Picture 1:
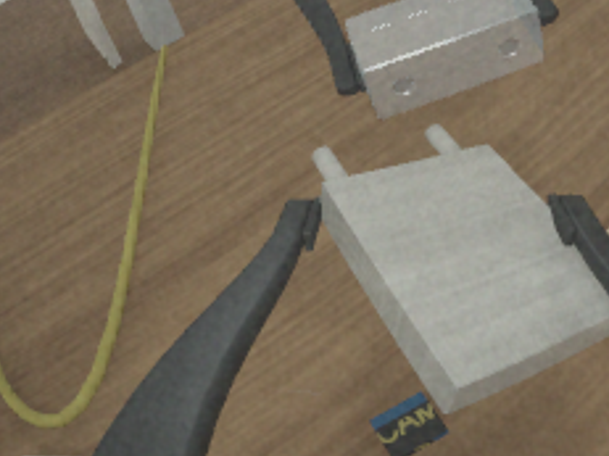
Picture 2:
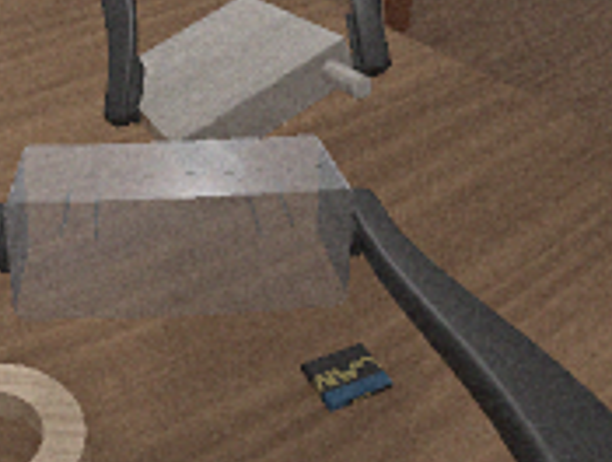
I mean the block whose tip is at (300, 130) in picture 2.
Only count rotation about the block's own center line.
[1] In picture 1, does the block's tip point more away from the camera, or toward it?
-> Away
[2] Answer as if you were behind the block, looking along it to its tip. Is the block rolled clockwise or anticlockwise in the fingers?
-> Clockwise
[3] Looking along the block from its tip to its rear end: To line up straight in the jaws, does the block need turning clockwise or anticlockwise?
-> Clockwise
